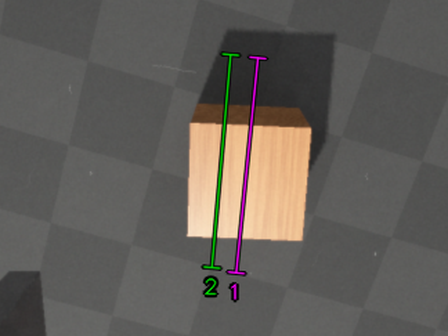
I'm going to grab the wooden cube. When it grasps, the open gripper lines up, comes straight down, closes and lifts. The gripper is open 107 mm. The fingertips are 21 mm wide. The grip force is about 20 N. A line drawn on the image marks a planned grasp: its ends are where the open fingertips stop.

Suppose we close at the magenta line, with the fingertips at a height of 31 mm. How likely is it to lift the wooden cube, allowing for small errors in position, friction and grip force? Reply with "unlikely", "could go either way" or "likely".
likely
